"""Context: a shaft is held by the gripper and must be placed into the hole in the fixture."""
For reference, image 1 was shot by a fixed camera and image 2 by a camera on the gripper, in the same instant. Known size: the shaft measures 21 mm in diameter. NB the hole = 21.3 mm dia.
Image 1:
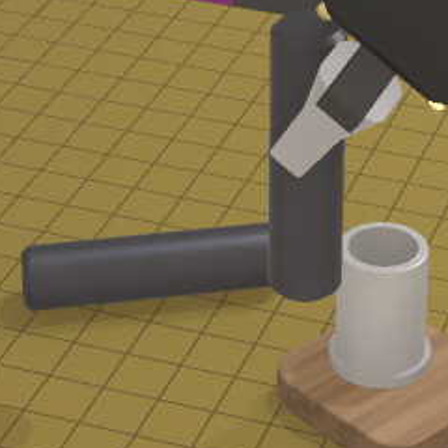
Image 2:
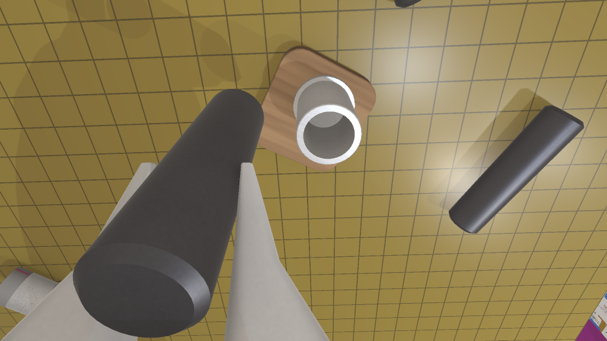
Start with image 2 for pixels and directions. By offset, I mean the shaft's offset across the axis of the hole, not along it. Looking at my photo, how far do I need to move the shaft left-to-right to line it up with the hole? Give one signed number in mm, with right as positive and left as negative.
+37.1 mm
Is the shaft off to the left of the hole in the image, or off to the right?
It's off to the left.
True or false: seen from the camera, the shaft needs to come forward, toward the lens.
False
